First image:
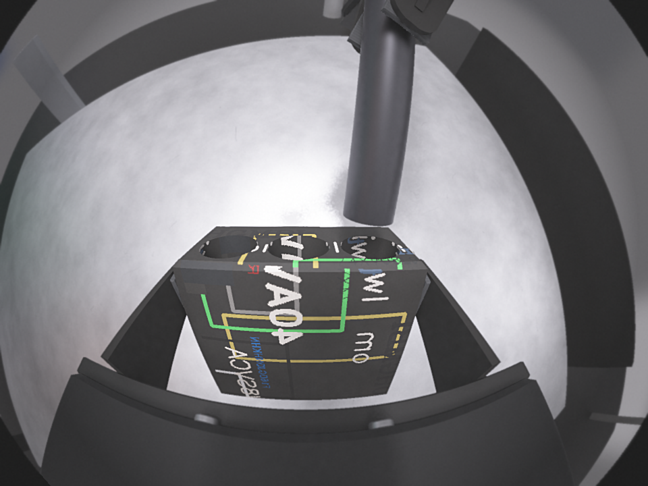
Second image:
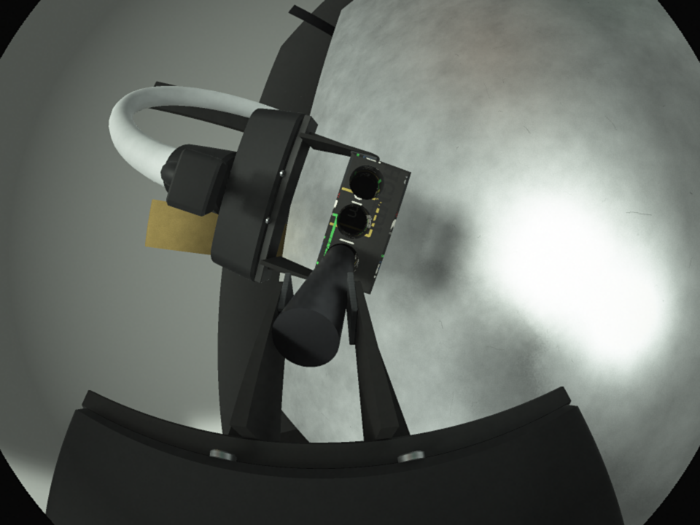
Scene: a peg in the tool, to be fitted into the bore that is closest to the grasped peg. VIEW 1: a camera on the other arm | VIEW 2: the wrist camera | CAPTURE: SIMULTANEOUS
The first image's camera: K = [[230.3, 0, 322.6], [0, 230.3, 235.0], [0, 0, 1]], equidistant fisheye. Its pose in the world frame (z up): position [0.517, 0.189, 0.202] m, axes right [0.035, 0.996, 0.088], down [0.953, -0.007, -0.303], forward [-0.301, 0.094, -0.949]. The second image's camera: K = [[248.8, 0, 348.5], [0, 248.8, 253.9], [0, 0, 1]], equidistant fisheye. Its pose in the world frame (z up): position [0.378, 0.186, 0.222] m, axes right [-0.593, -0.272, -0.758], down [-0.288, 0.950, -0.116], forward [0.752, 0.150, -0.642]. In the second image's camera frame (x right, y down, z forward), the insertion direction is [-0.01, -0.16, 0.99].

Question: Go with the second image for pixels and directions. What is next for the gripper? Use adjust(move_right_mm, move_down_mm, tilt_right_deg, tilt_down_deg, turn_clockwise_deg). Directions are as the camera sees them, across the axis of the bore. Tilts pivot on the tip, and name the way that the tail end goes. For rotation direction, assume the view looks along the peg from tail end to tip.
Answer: adjust(0.5, 2.5, 4, -3, 0)
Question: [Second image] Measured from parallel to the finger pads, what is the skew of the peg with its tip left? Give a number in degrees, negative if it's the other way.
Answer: -8
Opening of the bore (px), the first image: x=370, y=246
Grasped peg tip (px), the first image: x=368, y=216
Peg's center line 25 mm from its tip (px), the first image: x=379, y=142
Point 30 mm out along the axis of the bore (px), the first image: x=377, y=161
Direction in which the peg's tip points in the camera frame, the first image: [-0.09, 0.92, 0.39]
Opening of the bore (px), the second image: x=341, y=260
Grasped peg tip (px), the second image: x=340, y=259
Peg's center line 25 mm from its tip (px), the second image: x=334, y=271
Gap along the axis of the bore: 11 mm
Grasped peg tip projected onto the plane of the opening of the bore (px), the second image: x=340, y=256
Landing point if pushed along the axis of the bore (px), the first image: x=365, y=247
